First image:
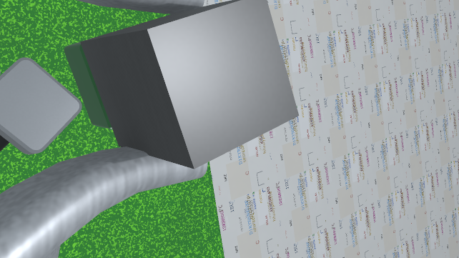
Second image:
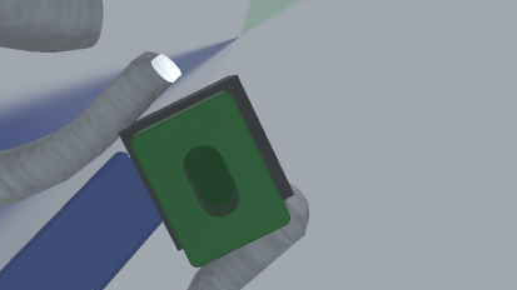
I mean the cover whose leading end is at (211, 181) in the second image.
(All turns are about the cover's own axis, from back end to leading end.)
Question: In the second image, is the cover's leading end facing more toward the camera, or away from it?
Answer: Toward

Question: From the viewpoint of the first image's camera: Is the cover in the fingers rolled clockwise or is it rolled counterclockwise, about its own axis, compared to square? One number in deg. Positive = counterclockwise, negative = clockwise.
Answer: 19

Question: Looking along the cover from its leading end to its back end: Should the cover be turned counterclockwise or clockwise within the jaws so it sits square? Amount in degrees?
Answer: 19 degrees counterclockwise
